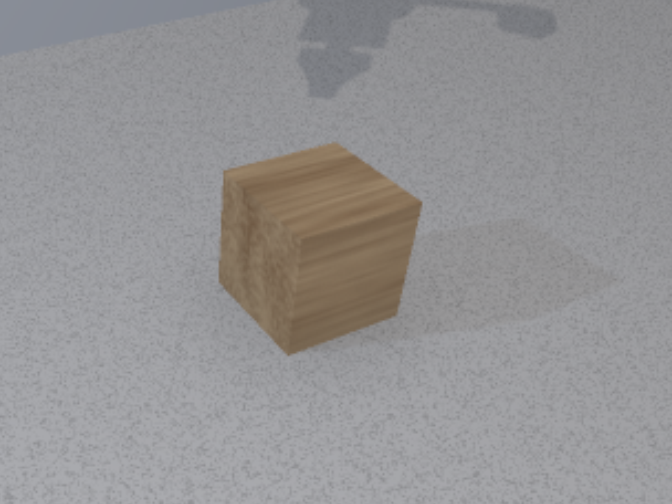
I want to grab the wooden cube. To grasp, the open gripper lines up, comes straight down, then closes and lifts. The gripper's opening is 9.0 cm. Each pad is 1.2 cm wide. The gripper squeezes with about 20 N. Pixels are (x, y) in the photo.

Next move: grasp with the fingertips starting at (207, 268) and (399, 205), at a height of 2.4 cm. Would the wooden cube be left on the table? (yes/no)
no
